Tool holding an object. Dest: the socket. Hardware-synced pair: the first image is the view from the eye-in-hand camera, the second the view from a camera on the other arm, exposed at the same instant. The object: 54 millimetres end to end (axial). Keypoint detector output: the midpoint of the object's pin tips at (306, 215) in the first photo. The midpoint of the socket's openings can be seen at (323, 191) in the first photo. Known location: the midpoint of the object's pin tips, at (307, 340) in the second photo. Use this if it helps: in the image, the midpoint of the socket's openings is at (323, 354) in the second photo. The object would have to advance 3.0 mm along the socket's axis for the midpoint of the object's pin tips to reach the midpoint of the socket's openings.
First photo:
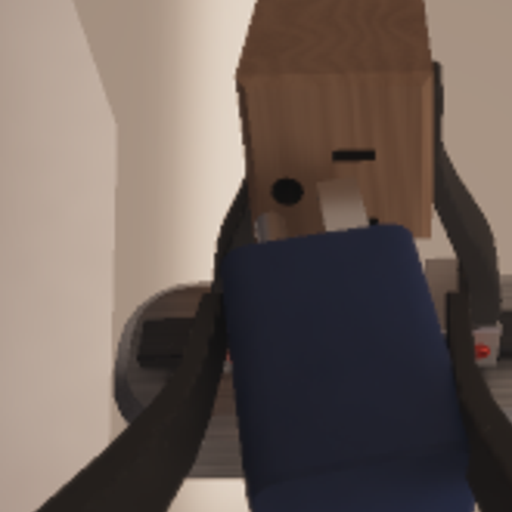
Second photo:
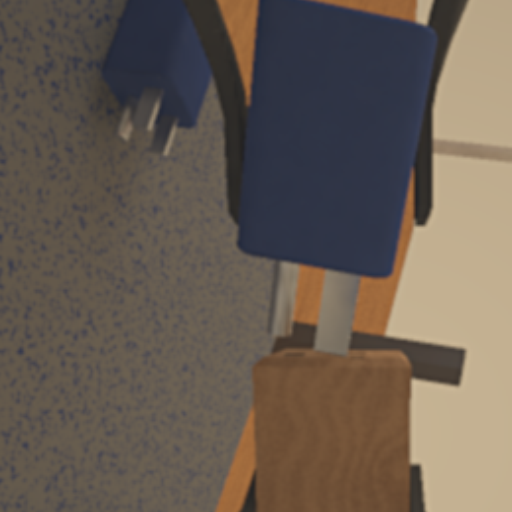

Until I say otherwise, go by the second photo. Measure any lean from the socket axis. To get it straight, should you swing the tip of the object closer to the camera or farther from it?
closer
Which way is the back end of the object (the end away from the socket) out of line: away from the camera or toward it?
Toward it
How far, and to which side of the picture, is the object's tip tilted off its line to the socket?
8.9° to the left
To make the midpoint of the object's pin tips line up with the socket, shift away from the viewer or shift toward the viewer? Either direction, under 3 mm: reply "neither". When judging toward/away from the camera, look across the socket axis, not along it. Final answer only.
neither
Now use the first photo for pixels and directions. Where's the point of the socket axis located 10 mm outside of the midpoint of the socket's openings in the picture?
(321, 224)
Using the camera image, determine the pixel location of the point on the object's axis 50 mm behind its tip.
(362, 488)
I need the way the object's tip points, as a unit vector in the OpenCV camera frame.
[-0.20, -0.72, 0.66]
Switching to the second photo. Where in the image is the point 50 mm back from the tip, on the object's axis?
(348, 52)
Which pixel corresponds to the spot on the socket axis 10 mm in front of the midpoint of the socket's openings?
(322, 304)
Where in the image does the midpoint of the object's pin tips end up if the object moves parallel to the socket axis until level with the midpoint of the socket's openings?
(307, 355)
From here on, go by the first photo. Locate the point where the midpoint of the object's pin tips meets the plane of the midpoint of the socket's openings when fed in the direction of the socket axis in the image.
(307, 205)
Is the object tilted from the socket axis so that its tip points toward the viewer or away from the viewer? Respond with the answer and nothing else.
toward
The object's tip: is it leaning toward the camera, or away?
toward
